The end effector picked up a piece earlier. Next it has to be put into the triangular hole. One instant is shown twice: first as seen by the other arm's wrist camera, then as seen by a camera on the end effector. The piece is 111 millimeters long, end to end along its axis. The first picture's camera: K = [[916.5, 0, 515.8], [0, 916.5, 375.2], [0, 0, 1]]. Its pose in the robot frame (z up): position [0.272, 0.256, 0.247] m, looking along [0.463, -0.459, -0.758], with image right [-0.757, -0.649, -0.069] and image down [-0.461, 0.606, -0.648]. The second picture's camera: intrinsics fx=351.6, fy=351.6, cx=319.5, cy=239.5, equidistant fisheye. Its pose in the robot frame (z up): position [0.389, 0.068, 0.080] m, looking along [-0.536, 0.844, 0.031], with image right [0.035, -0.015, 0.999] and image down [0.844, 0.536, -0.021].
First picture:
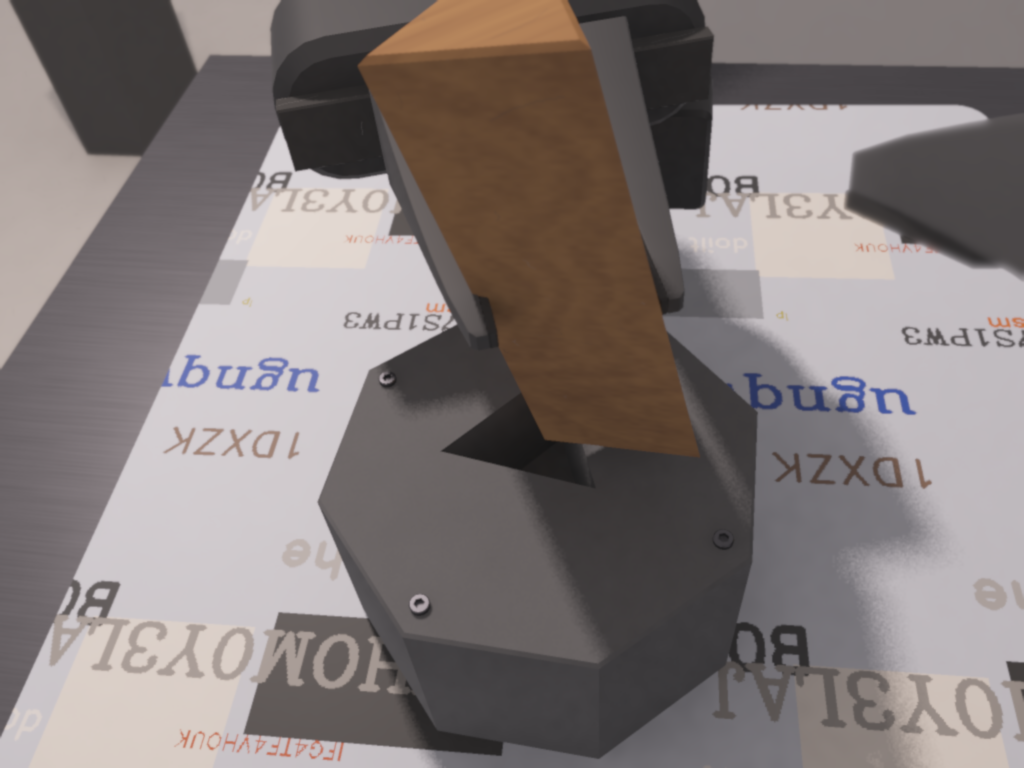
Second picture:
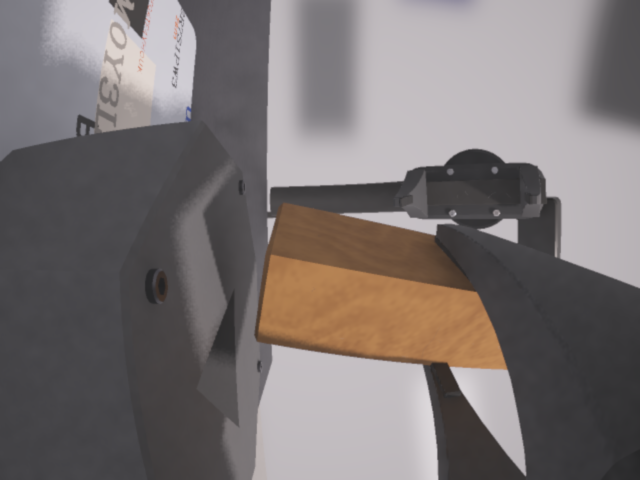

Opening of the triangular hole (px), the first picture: (531, 432)
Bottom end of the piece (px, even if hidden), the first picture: (631, 411)
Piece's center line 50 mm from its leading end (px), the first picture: (583, 275)
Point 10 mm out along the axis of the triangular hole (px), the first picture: (528, 408)
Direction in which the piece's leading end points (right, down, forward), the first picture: [0.29, 0.58, 0.76]
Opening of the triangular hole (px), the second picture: (225, 367)
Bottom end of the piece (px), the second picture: (265, 266)
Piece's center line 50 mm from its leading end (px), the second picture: (456, 299)
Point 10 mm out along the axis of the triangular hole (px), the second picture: (265, 368)
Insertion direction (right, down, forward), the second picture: [-1.00, 0.02, -0.03]
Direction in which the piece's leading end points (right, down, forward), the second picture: [-0.97, -0.19, -0.11]
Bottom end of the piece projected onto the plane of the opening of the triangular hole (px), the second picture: (219, 266)
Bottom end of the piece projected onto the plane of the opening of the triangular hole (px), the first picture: (630, 439)
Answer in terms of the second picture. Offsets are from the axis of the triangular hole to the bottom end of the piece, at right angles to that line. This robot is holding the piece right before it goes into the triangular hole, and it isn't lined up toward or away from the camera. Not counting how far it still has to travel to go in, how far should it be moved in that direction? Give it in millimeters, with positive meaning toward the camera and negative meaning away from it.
-5.9 mm
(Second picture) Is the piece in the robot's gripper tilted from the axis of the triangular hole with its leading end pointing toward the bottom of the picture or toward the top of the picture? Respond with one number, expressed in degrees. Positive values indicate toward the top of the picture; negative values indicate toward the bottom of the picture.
11
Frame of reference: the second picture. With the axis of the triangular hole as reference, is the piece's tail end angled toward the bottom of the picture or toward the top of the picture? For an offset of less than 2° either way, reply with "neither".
Down
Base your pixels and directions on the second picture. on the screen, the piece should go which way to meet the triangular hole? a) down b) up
a
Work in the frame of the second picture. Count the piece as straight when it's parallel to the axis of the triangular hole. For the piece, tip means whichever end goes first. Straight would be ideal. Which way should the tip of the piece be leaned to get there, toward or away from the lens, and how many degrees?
Away from the lens, 7°
